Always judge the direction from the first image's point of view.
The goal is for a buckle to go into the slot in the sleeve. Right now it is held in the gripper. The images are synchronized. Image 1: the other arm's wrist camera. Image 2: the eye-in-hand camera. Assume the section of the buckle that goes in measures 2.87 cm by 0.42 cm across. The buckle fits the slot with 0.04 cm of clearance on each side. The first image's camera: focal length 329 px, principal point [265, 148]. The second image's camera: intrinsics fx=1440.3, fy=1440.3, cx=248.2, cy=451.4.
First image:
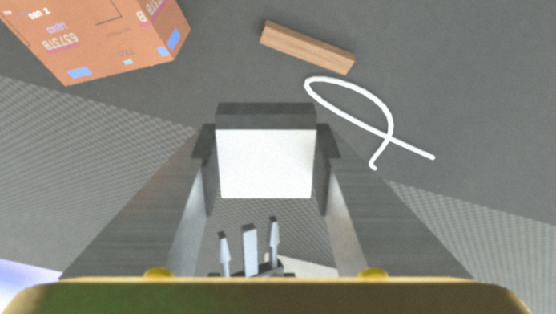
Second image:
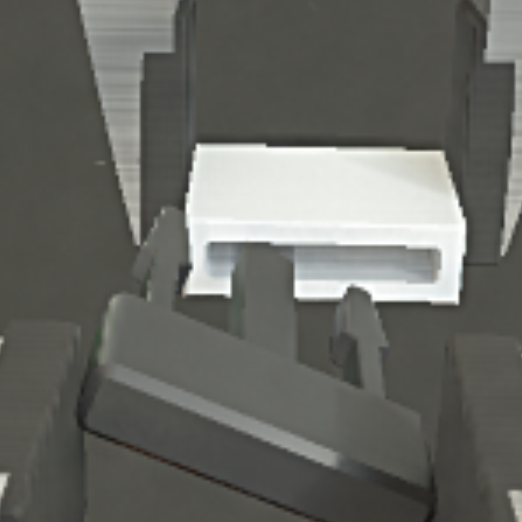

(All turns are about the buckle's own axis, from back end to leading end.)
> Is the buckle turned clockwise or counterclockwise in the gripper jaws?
Counterclockwise
